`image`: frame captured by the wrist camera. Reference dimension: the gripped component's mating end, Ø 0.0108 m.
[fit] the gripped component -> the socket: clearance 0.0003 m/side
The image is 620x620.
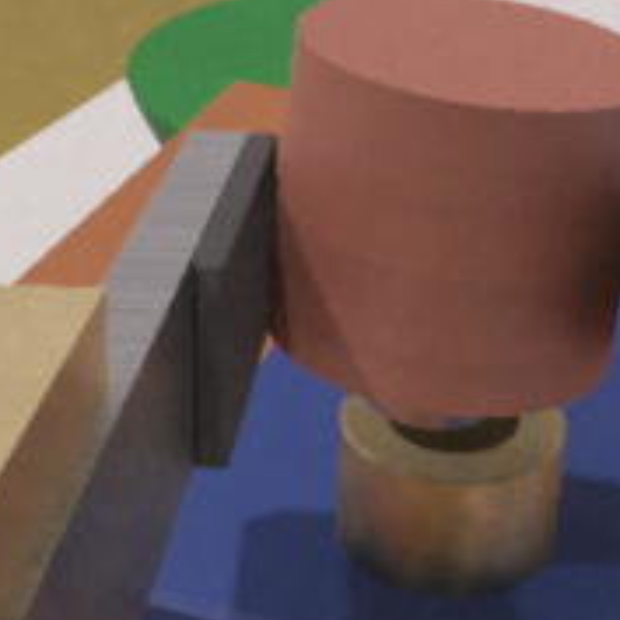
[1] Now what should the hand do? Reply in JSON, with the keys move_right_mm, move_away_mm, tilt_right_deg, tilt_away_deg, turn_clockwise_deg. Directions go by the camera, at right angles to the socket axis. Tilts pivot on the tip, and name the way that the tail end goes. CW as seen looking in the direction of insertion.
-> {"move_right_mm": 2.4, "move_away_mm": 4.8, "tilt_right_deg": -5, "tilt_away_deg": -5, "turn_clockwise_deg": 0}
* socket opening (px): (452, 415)
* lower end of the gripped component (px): (425, 398)
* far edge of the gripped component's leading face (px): (427, 369)
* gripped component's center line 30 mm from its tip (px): (479, 52)
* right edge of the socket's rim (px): (519, 420)
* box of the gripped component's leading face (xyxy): [363, 368, 487, 429]
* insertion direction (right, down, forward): [-0.03, 0.89, 0.45]
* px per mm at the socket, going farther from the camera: 6.4
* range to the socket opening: 15.7 cm
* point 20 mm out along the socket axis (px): (467, 207)
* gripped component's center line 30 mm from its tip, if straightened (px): (446, 59)
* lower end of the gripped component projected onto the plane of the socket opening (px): (422, 445)
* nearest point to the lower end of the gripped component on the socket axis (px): (456, 369)
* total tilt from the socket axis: 7 degrees
